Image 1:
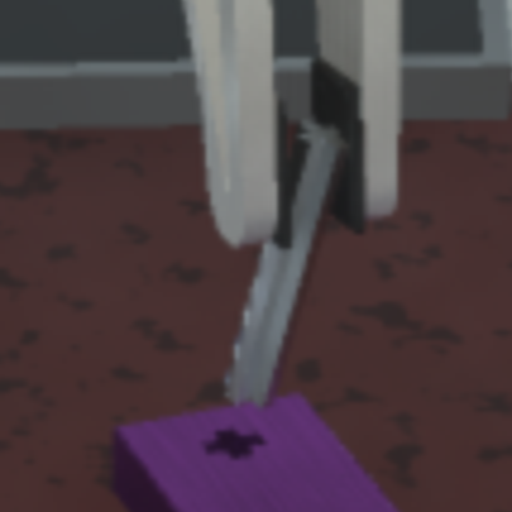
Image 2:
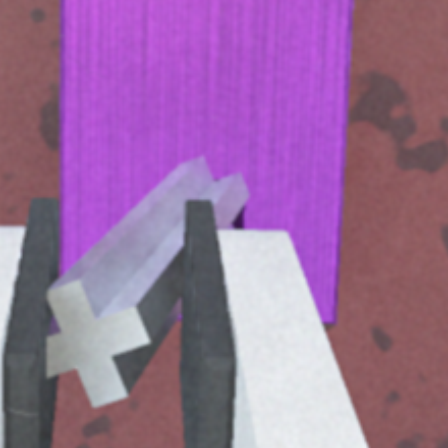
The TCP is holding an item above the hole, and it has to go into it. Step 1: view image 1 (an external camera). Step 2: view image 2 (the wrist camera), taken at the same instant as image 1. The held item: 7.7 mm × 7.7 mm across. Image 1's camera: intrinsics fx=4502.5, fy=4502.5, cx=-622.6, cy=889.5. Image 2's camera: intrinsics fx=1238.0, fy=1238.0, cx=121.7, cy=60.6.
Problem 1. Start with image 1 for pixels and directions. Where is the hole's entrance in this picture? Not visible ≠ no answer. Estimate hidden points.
(233, 443)
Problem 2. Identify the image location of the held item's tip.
(249, 394)
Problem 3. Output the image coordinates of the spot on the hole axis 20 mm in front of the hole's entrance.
(235, 320)
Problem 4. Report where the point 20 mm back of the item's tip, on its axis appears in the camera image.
(284, 272)
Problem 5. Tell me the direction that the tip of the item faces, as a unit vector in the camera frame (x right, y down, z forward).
[-0.13, 0.80, 0.59]
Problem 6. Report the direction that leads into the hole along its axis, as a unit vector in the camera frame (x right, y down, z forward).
[0.09, 0.83, 0.56]
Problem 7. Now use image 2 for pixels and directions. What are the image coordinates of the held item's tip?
(207, 197)
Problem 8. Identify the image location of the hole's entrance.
(202, 219)
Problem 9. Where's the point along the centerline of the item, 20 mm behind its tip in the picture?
(161, 252)
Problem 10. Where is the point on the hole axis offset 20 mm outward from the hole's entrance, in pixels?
(209, 294)
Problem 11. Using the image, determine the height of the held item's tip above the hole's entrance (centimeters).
1.1 cm
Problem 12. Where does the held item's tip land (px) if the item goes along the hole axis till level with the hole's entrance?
(203, 164)
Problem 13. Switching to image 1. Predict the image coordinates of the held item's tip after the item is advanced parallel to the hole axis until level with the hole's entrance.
(248, 461)
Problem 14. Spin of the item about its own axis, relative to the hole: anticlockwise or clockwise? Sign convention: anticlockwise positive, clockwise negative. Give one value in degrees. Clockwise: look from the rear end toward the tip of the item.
25
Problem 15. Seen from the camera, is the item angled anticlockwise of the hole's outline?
Yes
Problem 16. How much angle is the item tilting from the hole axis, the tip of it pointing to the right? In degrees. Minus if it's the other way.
-13
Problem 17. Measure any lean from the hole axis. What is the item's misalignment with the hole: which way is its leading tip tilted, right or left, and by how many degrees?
Left, 13 degrees
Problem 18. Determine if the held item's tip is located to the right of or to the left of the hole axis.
Right
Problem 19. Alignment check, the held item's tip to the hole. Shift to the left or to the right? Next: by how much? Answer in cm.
Left, 0.2 cm
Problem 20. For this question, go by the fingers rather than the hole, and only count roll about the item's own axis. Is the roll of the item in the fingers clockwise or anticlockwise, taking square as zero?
Anticlockwise
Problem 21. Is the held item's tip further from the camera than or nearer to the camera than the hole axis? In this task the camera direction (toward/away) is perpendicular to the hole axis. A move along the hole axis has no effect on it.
Nearer
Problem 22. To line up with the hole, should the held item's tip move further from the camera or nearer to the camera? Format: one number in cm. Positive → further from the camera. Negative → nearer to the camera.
0.6
